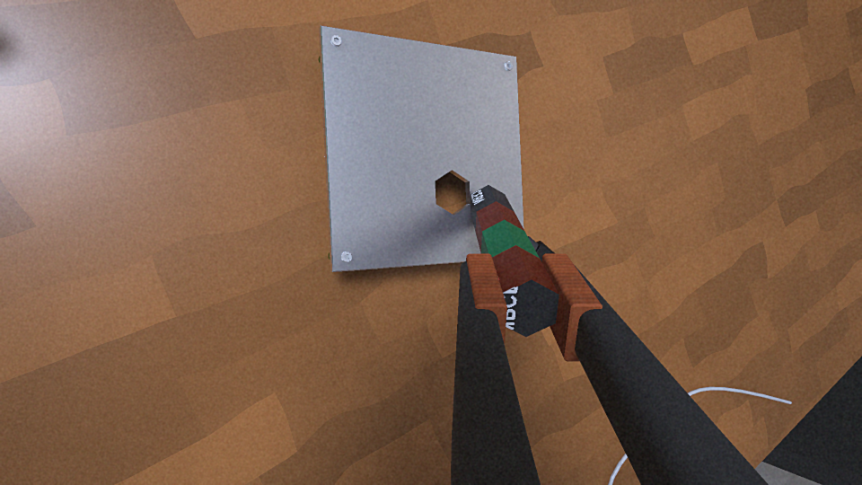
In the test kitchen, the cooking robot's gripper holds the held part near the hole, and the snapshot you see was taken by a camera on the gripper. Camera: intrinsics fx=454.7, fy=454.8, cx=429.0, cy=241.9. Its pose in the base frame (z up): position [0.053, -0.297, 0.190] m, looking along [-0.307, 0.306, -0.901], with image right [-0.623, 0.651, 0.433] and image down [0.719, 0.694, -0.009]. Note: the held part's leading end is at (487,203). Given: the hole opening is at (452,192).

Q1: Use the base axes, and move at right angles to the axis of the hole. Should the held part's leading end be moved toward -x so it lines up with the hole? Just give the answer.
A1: No

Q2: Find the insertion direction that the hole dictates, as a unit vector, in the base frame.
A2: [0.00, 0.00, -1.00]

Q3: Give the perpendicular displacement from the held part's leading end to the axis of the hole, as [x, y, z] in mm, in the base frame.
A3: [6.7, -13.5, 0.0]

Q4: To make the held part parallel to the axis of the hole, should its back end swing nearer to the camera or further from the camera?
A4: Further

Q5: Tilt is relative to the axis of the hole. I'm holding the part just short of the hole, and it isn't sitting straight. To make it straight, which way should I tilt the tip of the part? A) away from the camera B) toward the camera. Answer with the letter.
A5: B

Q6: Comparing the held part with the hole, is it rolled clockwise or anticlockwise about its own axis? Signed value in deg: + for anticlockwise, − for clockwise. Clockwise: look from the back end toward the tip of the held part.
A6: 2

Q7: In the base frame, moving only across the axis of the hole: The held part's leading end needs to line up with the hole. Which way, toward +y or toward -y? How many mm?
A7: -y, 13.5 mm

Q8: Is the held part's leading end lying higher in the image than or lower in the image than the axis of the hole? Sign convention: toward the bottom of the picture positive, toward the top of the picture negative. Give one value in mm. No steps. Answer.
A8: 7.4

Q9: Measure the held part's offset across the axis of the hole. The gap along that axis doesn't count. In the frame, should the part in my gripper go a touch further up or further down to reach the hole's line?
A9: up

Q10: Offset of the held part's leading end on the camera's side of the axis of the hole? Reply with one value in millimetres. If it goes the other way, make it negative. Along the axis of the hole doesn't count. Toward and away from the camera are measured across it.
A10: -13.1

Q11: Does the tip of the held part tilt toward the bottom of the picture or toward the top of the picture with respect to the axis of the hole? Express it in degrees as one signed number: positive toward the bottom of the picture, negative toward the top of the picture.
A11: -17
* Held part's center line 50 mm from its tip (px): (505,249)
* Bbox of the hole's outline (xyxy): [435, 171, 470, 213]
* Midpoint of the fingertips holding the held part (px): (515,277)
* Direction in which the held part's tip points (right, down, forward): [0.00, -0.38, 0.92]
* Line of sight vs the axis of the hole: 29 deg
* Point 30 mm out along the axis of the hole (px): (492,183)
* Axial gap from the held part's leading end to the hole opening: 4.8 mm
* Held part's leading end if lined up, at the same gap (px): (458,191)
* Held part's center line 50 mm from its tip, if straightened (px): (569,190)
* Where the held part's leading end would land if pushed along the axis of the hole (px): (481,204)
